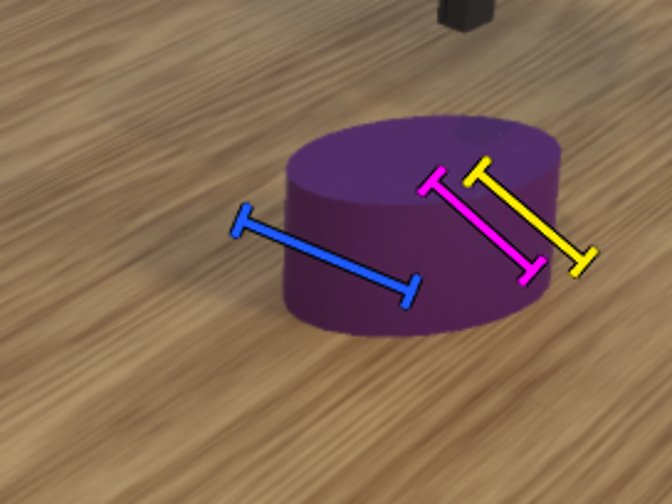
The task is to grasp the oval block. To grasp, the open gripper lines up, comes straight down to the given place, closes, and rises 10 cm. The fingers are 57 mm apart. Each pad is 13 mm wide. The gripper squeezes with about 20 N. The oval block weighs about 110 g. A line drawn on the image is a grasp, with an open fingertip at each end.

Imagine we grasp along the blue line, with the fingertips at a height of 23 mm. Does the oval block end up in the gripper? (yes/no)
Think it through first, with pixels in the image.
Open fingertips: (241, 220) and (411, 291)
Way in: clear.
The fingers overlap it by 17 mm from their tips.
They only catch its edge, so the first finger pushes it aside.
Answer: no
